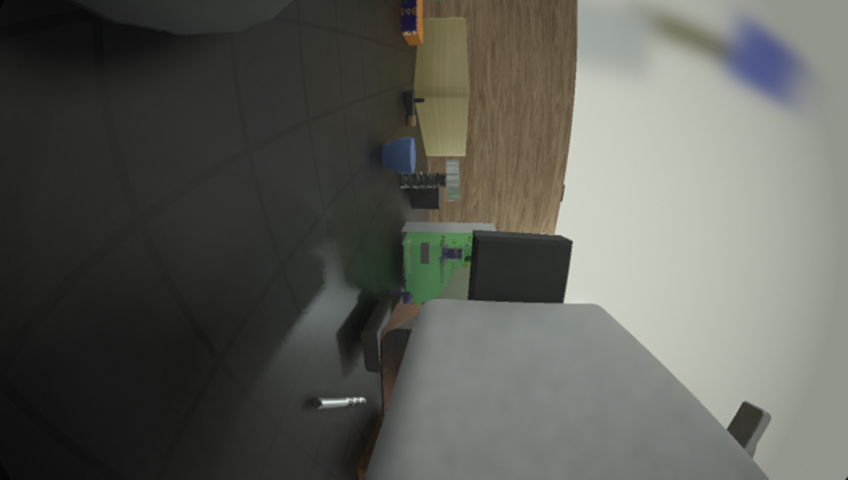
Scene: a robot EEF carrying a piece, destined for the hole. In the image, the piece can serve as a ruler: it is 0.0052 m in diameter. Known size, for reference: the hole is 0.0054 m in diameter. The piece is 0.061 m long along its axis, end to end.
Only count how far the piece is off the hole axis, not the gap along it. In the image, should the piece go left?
No
